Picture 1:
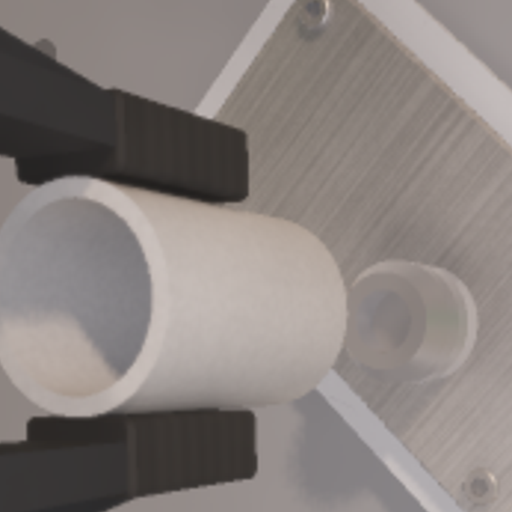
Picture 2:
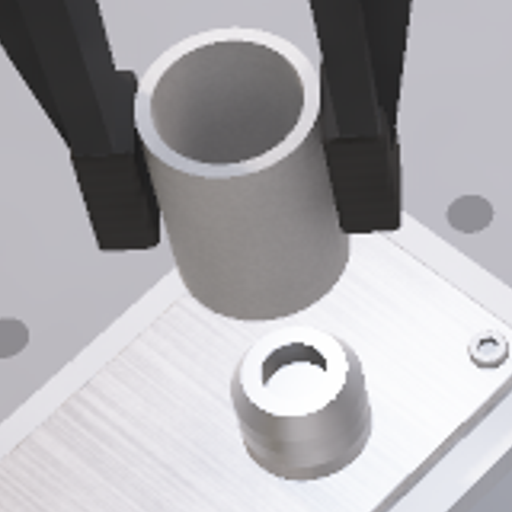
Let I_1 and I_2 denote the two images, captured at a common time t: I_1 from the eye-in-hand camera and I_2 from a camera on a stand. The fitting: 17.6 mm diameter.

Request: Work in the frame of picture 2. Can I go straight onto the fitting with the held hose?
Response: Yes. It's lined up and straight, so push it straight on.
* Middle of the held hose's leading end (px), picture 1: [268, 312]
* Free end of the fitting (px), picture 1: [383, 320]
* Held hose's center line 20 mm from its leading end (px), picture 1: [152, 303]
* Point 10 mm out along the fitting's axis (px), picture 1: [347, 318]
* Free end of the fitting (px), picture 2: [294, 370]
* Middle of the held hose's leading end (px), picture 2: [263, 249]
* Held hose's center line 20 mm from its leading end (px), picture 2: [240, 155]
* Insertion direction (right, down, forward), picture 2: [0.01, 0.54, 0.84]
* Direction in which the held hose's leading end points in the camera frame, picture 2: [0.01, 0.54, 0.84]
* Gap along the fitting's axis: 28 mm
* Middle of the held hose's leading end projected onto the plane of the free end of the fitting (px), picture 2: [294, 370]
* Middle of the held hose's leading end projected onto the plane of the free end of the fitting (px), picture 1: [383, 320]
